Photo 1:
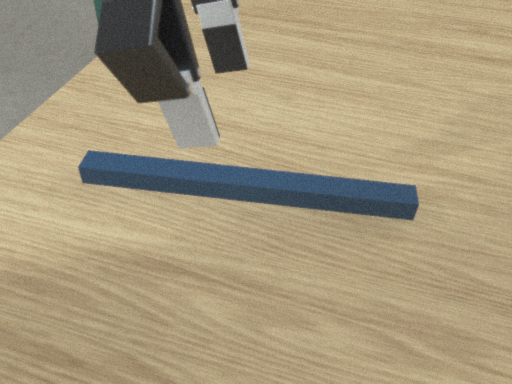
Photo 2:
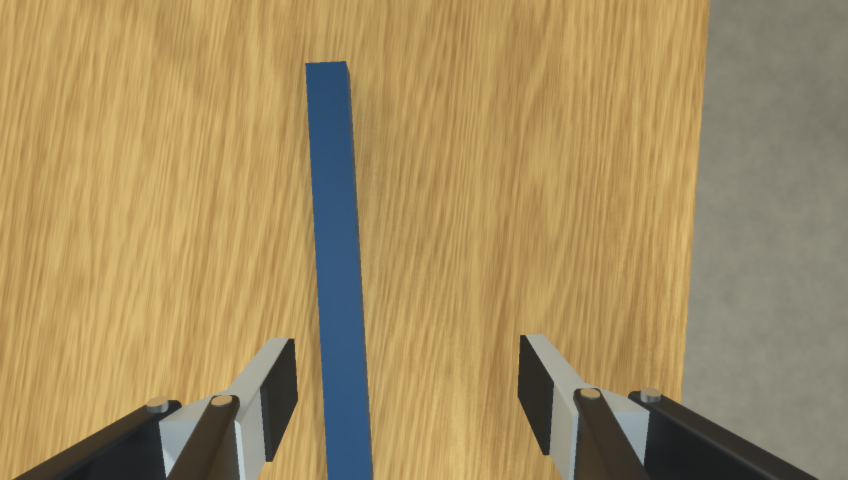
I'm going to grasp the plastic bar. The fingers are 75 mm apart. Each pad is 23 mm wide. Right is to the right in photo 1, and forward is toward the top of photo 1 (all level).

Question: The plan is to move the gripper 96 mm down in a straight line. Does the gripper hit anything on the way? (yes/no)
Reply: yes
